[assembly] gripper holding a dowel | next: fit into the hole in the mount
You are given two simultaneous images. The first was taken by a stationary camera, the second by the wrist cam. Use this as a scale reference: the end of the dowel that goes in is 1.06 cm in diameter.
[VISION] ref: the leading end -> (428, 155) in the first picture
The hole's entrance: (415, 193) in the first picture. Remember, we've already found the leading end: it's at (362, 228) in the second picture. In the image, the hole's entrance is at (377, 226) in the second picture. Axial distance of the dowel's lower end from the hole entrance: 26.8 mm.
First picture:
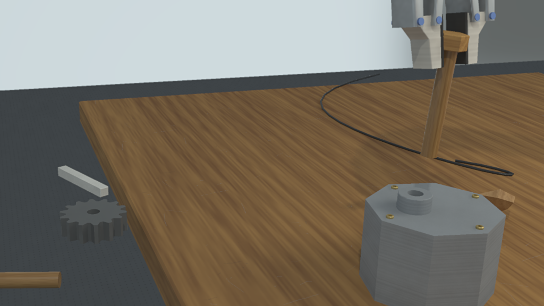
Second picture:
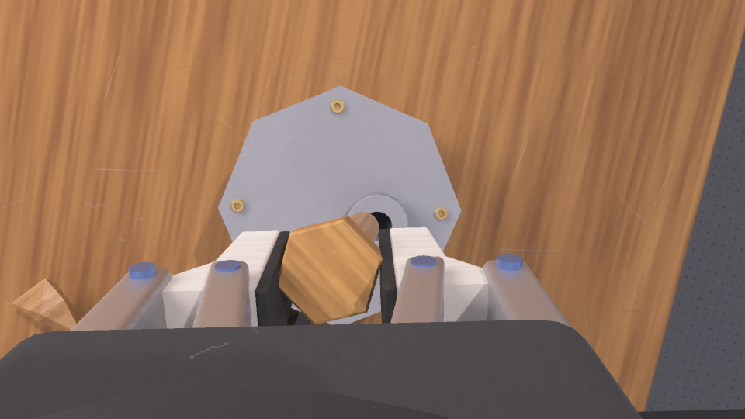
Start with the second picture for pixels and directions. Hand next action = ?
Swing the dowel's back end 4° to the right and 2° toward the bottom of the picture, pivoting on its leading end. Move the dowel 5.2 mm to the right and 3.1 mm toward the bottom of the picture. Then push it straight in.
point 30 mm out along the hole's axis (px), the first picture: (419, 150)
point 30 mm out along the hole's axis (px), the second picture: (378, 239)
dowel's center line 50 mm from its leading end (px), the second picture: (345, 250)
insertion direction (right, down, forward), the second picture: [-0.01, -0.11, 0.99]
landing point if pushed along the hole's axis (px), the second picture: (363, 217)
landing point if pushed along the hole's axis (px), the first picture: (424, 193)
